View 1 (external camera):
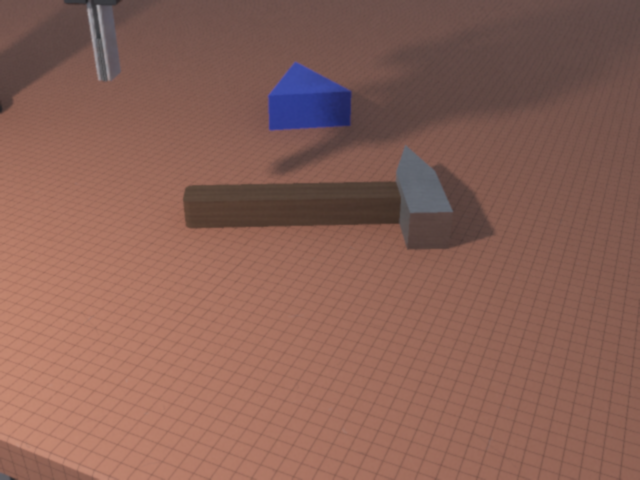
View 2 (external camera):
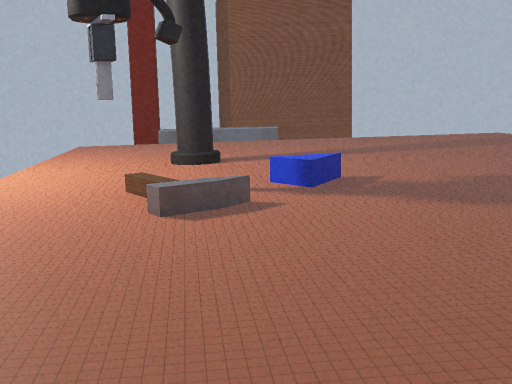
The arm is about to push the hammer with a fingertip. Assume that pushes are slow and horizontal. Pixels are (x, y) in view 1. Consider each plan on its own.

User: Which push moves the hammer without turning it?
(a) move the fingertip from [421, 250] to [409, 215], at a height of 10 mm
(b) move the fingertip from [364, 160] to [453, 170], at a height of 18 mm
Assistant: (a)
